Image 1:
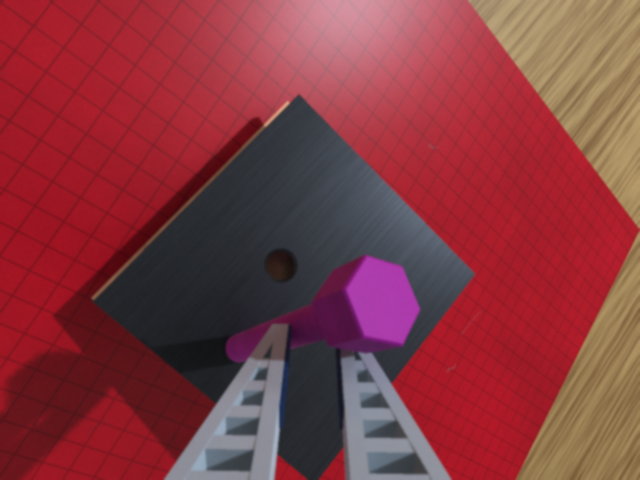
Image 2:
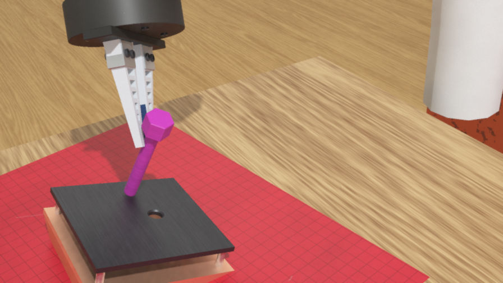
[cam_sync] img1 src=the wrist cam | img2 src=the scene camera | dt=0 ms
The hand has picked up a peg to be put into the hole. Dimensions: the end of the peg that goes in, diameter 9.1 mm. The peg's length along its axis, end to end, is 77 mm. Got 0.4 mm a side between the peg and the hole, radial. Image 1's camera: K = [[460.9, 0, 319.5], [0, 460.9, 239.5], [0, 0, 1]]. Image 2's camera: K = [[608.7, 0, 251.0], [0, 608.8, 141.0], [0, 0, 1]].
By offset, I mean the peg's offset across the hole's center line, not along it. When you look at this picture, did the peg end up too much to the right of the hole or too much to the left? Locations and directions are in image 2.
left

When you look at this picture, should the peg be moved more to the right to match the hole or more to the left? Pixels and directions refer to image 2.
right

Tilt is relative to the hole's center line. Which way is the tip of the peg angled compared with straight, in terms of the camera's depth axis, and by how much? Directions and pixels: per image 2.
Away from the camera, 20.4°

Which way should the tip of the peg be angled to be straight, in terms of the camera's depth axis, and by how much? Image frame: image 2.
Toward the camera, 20.4°

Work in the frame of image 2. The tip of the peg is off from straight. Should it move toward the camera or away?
toward

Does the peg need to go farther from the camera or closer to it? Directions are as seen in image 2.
Closer to the camera, by 22.8 mm.

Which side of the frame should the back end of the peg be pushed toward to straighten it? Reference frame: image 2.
Left
